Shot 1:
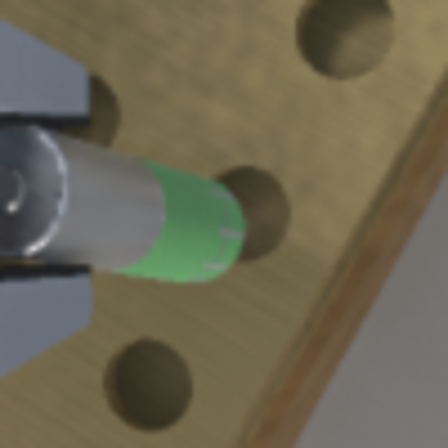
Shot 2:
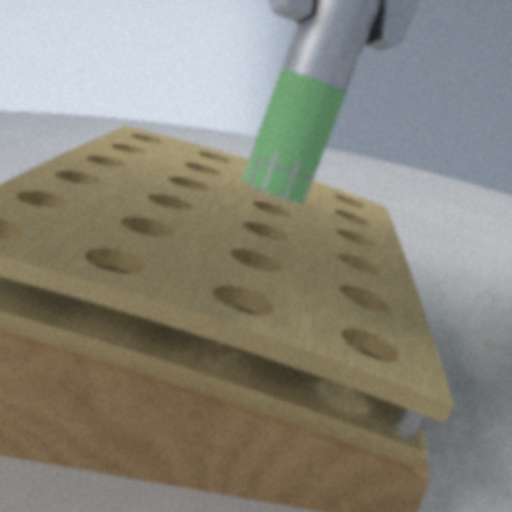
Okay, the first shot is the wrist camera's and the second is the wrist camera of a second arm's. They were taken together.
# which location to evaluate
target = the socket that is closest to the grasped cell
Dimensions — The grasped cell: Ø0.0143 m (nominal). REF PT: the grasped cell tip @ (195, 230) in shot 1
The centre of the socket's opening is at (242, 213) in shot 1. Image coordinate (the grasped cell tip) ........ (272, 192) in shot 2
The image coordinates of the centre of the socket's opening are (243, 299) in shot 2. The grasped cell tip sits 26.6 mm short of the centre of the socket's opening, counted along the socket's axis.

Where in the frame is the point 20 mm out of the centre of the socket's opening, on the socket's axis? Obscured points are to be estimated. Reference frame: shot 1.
(204, 215)

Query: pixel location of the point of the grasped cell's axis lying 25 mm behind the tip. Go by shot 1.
(113, 212)

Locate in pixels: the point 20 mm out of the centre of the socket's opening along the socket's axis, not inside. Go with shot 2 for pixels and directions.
(269, 220)

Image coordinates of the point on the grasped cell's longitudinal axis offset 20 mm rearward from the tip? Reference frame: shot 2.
(304, 106)

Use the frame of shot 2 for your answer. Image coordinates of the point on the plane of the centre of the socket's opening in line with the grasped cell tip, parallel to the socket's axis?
(238, 300)

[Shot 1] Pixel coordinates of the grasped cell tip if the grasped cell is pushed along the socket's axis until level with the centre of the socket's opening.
(247, 225)

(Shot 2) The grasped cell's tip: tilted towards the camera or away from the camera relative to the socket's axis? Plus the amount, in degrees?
8° towards

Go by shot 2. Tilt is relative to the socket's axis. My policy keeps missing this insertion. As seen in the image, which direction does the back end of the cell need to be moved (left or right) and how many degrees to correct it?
Left, 3 degrees
